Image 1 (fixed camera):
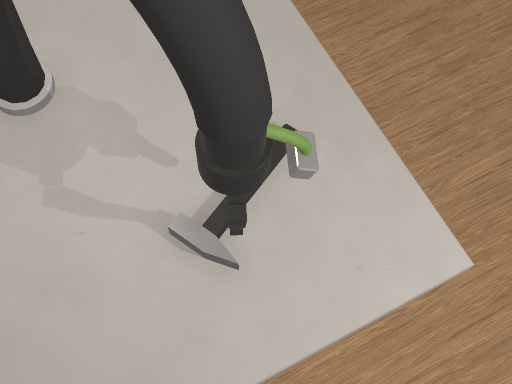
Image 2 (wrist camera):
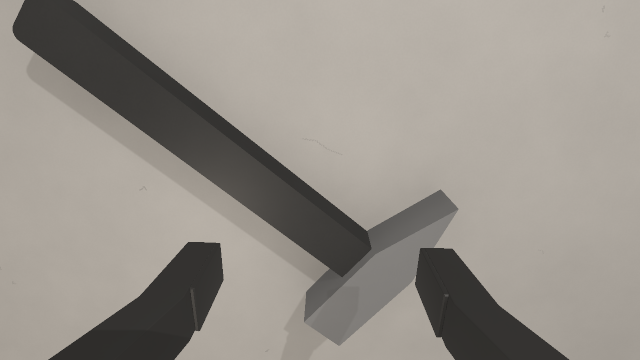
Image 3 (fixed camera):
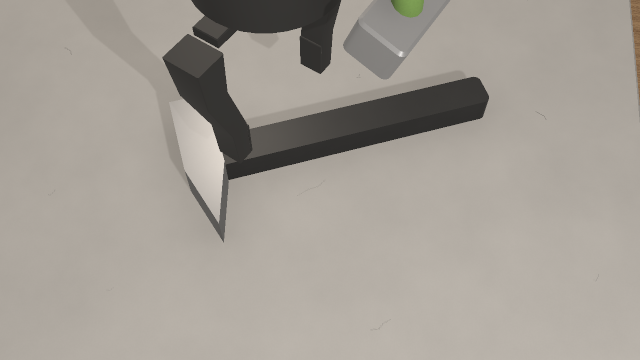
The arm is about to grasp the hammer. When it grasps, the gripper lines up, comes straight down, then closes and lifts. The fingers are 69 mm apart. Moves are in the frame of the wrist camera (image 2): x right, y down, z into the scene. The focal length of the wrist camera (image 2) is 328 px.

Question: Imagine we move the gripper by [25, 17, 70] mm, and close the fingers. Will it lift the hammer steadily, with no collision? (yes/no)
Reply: yes

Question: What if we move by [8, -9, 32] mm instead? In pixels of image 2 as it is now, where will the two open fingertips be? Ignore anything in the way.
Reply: [261, 223] and [413, 227]

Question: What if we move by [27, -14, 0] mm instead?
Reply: [297, 220] and [492, 225]

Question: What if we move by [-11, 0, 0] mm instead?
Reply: [191, 261] and [386, 266]
